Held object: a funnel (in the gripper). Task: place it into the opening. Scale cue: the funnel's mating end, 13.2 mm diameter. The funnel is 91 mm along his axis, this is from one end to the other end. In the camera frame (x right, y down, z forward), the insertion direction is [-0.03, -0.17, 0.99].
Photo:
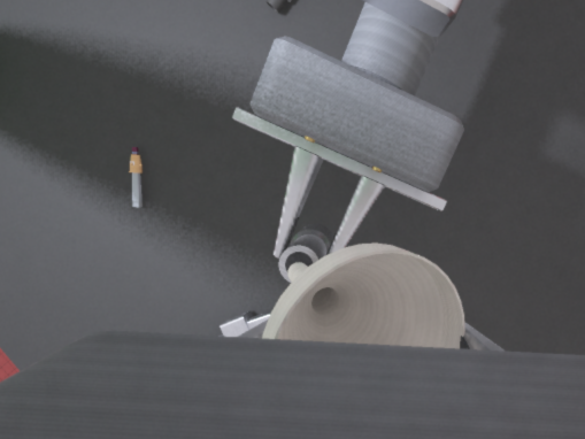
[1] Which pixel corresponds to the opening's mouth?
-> (299, 265)

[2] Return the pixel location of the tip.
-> (298, 272)

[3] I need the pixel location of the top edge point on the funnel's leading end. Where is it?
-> (297, 262)

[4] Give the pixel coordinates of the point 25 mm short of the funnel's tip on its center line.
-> (311, 286)

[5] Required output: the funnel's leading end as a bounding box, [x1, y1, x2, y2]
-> [287, 262, 308, 282]

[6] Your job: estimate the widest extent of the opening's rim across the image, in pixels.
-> 28

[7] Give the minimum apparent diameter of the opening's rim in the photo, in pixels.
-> 27

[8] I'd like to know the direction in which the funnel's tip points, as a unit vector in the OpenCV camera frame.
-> [-0.45, -0.16, 0.88]

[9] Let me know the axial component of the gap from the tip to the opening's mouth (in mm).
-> 3.5

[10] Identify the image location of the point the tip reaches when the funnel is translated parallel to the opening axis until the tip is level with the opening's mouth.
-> (299, 270)

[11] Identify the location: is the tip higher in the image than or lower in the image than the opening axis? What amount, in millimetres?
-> 2.8 mm lower

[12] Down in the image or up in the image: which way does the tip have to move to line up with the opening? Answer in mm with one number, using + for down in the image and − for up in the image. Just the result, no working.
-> -2.8
